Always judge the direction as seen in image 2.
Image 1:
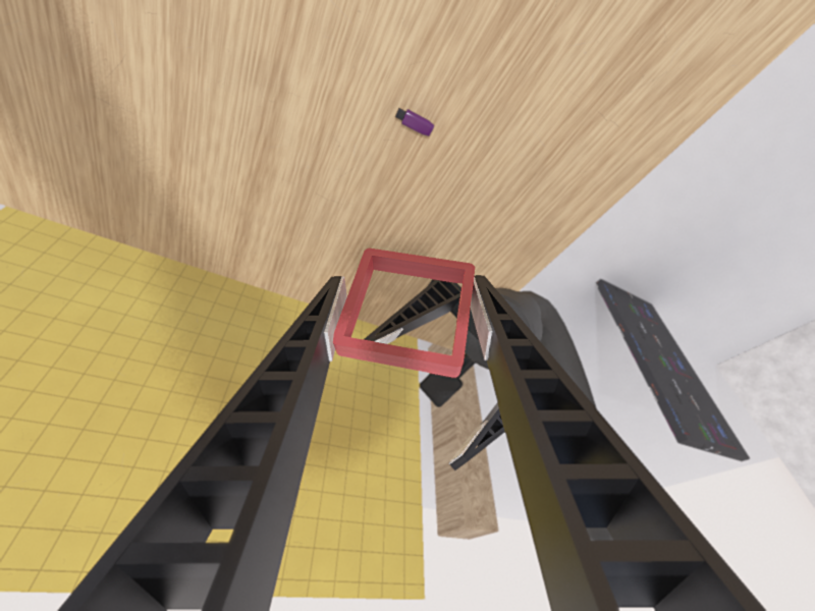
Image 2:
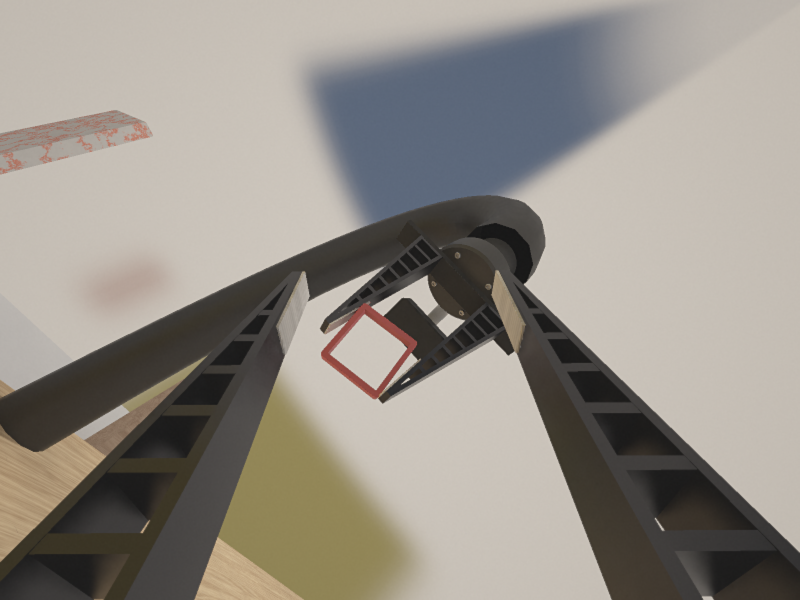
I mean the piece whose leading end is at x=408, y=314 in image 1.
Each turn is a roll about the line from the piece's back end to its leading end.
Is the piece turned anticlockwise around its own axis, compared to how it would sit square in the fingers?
Yes
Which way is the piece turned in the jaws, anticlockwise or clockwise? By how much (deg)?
Anticlockwise, 12 deg
